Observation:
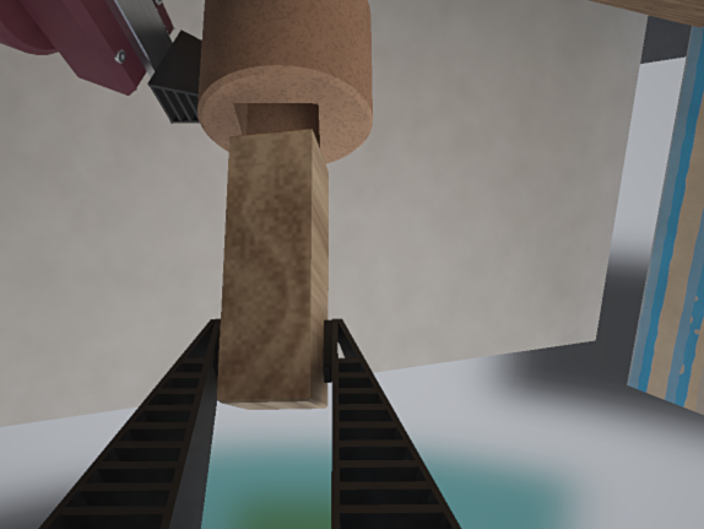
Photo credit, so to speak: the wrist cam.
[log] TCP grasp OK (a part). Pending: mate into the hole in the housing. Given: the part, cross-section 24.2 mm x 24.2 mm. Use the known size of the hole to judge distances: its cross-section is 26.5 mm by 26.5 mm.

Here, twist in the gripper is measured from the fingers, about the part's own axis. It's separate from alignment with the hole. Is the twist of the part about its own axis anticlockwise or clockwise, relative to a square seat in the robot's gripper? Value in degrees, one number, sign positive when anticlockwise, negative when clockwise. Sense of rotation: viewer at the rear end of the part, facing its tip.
10
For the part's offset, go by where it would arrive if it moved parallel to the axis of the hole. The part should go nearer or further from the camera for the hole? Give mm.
Further, 13.9 mm.
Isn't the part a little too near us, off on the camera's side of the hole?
Yes
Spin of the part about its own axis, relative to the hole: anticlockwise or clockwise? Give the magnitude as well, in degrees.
10° anticlockwise
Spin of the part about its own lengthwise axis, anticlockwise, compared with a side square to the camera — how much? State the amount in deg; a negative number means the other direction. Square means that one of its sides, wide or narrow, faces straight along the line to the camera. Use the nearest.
16
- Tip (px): (281,153)
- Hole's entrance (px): (279,127)
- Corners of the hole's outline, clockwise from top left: (233,102), (318,103), (320,148), (246,148)
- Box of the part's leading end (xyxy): [233, 128, 325, 174]
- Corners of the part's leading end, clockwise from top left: (233,136), (310,128), (325,168), (257,174)
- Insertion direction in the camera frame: [0.00, -0.97, 0.24]
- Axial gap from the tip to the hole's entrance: 17.5 mm
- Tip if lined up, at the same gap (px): (278,175)
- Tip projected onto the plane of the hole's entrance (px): (283,102)
